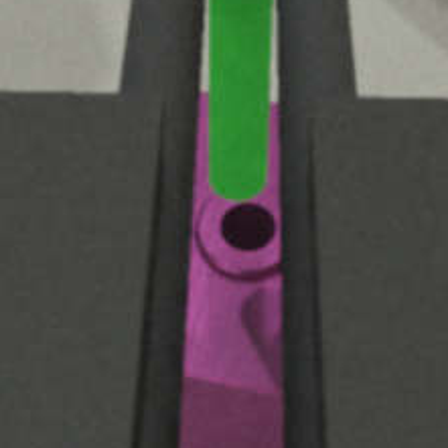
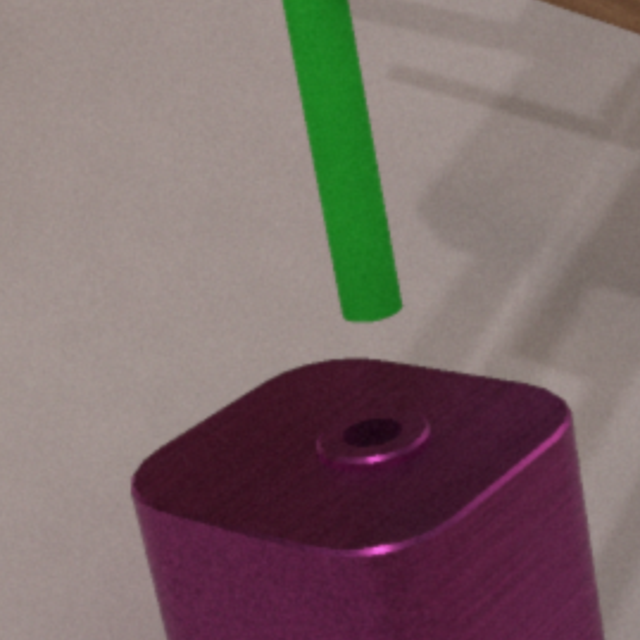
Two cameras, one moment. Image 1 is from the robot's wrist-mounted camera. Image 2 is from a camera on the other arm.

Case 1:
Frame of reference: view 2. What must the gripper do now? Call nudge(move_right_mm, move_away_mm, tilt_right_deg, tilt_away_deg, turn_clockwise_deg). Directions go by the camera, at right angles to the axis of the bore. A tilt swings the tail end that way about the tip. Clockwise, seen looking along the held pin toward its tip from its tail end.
nudge(-2.2, -1.4, 0, 0, 0)
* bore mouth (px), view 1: (247, 226)
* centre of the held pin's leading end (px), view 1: (237, 176)
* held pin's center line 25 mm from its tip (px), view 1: (240, 13)
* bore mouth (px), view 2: (372, 432)
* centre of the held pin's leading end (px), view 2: (372, 310)
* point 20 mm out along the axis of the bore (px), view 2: (336, 245)
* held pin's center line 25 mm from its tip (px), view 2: (326, 63)
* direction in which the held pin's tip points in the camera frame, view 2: [0.19, 0.93, 0.31]
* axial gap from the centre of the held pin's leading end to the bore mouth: 0.012 m
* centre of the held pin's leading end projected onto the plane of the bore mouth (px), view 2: (393, 422)
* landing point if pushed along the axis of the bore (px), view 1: (236, 245)
